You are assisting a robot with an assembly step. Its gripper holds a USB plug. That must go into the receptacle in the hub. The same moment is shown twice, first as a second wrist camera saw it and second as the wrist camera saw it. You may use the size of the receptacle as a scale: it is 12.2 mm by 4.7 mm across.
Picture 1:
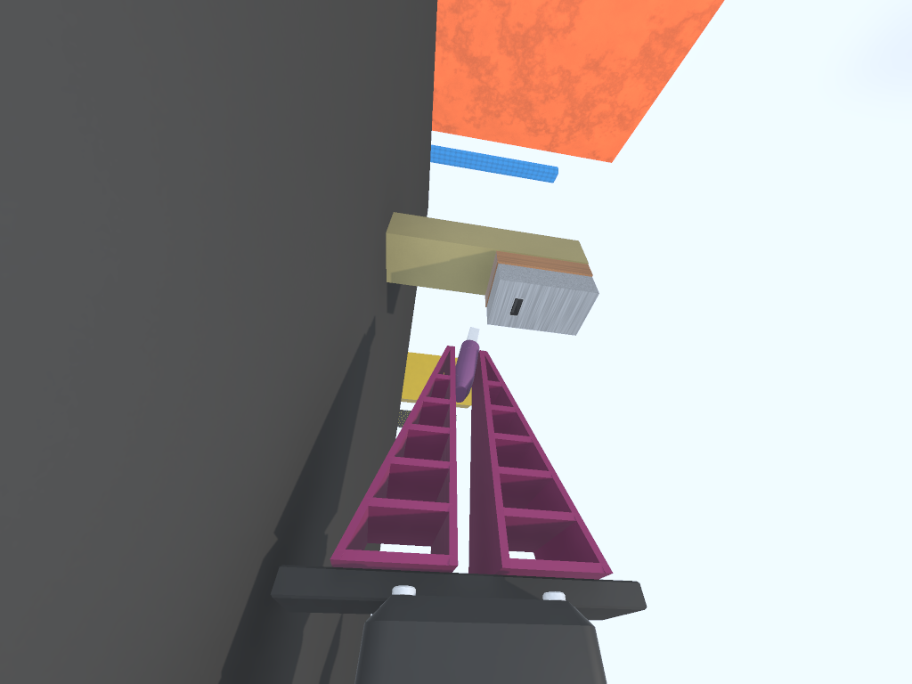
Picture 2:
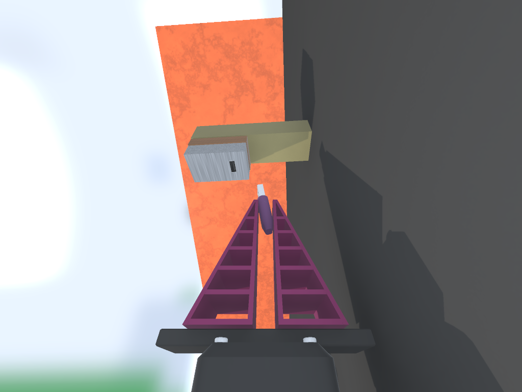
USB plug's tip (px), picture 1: (472, 337)
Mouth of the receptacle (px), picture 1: (516, 307)
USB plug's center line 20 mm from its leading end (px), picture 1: (466, 363)
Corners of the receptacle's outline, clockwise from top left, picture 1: (515, 298), (523, 299), (517, 315), (509, 314)
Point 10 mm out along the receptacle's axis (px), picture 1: (518, 319)
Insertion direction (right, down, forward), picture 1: [0.02, -0.71, 0.70]
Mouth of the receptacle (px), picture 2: (232, 166)
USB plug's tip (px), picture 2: (259, 188)
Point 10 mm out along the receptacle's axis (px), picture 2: (231, 173)
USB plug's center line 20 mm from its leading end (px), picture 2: (264, 209)
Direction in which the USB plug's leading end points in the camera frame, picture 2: [-0.18, -0.78, 0.59]
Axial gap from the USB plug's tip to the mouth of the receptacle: 30.0 mm
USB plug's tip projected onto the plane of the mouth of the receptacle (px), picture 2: (260, 167)
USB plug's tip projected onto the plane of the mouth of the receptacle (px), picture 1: (472, 298)
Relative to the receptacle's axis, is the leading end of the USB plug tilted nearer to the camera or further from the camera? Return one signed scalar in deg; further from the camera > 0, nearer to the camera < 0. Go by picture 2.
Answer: -7
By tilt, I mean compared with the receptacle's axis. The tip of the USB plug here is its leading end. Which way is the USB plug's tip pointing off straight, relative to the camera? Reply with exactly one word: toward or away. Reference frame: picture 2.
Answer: toward
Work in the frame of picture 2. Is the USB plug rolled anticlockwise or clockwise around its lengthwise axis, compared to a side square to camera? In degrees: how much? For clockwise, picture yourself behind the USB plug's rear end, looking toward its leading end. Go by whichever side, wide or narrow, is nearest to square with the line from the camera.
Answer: 7 deg clockwise
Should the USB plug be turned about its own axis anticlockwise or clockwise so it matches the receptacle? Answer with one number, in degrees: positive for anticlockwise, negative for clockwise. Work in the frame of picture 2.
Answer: 3
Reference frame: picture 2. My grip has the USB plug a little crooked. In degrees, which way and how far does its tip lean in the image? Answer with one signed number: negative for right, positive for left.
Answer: 11°
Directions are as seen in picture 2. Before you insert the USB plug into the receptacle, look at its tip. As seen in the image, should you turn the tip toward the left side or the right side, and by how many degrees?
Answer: The right side, 11 degrees
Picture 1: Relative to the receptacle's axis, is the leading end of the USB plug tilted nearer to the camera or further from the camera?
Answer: Further
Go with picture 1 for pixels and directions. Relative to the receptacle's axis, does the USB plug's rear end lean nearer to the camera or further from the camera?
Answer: Nearer
